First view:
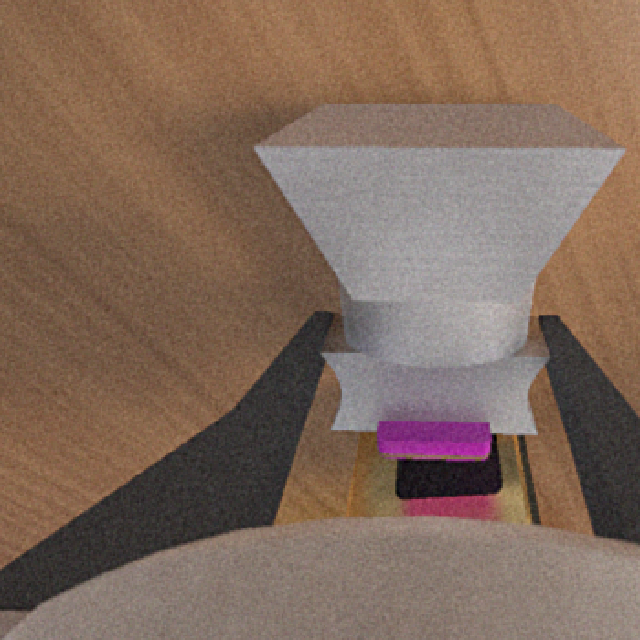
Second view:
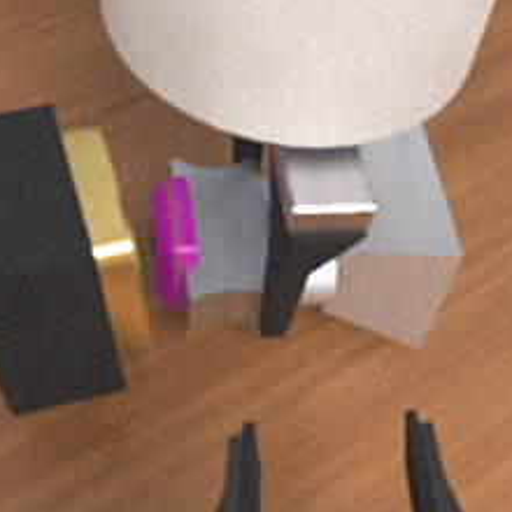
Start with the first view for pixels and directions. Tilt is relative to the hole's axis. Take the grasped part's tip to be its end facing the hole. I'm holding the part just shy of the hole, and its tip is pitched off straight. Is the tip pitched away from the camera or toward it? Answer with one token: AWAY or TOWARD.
TOWARD

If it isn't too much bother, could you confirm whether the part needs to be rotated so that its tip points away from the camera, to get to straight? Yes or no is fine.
Yes

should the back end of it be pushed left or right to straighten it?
left

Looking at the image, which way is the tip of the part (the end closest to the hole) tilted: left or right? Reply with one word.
left

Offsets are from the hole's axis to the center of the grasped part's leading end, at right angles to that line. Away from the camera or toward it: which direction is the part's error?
Away from the camera.

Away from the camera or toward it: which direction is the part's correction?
Toward the camera.

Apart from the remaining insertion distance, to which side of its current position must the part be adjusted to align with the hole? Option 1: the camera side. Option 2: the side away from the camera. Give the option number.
1

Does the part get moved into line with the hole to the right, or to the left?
right

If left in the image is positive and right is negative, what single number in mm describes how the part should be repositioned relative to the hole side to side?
-2.2 mm

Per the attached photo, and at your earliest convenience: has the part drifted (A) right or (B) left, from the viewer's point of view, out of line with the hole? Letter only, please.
B
